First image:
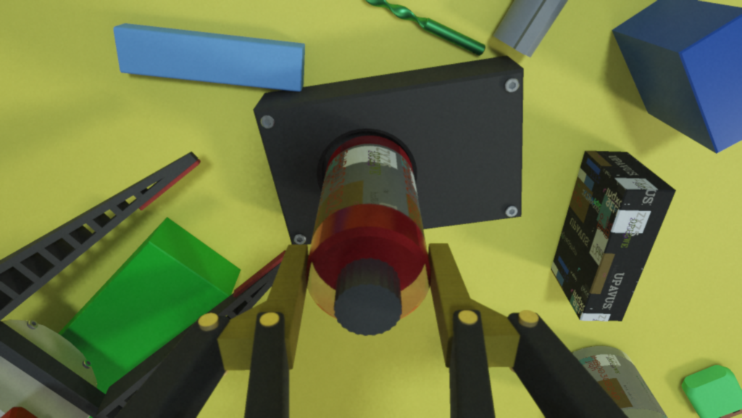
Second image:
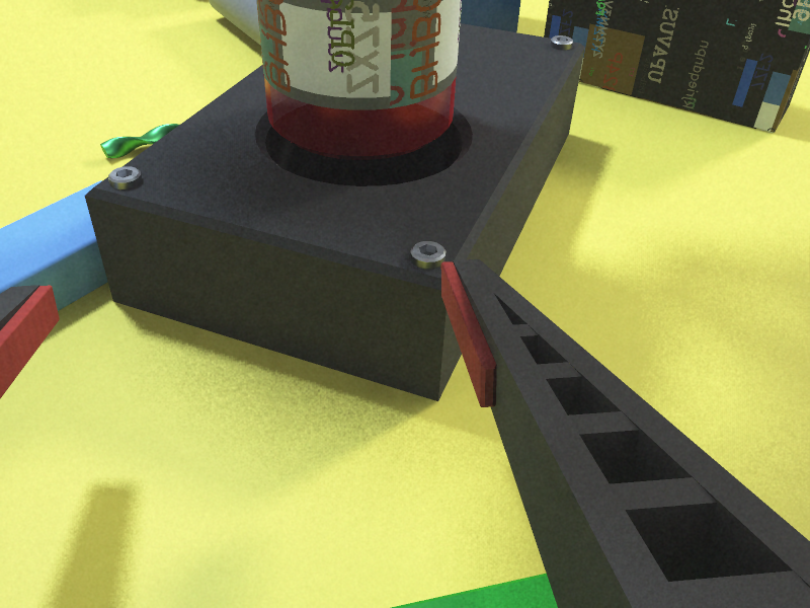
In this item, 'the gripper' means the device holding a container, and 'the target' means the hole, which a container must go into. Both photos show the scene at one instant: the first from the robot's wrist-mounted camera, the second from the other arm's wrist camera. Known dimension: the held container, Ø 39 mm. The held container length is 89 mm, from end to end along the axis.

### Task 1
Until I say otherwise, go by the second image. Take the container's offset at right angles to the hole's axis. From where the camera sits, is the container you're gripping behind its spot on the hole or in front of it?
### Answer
Behind

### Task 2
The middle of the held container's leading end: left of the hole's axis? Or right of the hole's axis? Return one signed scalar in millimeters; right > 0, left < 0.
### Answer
-0.7

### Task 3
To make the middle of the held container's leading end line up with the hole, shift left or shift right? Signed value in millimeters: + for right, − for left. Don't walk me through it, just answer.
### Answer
0.7
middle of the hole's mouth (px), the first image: (367, 176)
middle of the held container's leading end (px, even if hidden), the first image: (369, 174)
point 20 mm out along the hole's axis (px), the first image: (367, 197)
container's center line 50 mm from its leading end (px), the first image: (368, 235)
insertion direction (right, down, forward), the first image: [-0.01, -0.50, 0.87]
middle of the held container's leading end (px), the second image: (361, 118)
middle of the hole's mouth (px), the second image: (364, 129)
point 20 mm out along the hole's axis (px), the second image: (364, 36)
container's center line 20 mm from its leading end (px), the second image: (360, 25)
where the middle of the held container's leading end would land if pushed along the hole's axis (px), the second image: (361, 125)
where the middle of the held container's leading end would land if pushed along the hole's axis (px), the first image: (369, 173)

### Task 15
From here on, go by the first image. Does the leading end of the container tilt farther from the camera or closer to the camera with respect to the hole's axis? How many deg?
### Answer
0°
